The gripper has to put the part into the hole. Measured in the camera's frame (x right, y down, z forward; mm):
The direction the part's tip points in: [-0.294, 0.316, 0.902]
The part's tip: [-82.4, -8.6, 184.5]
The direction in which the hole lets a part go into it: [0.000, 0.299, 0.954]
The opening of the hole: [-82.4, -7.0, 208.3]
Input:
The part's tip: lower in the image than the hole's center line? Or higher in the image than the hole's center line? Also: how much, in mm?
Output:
lower, 6 mm
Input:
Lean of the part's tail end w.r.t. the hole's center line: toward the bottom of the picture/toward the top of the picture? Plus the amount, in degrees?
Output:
up, 1.8°
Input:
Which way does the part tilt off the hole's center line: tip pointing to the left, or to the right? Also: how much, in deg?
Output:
left, 17.1°
